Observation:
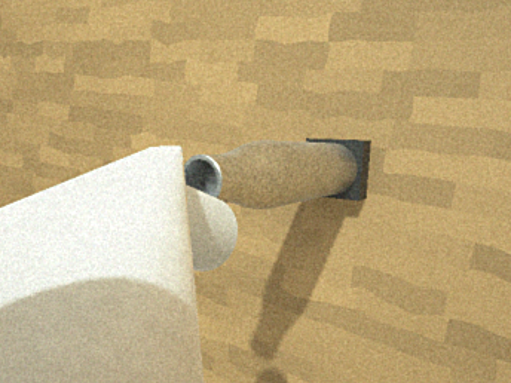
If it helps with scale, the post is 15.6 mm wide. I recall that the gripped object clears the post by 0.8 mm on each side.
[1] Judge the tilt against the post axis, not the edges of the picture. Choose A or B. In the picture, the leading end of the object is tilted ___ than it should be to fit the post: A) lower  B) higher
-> A
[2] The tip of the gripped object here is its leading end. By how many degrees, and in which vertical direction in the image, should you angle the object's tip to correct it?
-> 17° up
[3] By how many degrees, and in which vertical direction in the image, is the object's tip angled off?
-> 17° down
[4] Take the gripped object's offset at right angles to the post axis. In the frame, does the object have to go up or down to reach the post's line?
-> It has to go up in the frame.
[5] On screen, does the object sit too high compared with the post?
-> No
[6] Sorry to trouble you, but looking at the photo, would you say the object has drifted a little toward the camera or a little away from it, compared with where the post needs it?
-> toward
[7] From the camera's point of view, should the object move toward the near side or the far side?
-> Toward the far side.
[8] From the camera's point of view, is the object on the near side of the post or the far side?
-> The near side.
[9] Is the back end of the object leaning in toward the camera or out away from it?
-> toward
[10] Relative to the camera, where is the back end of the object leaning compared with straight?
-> Toward the camera
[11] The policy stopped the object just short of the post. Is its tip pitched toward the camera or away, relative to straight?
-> Its tip is pitched away from the camera.
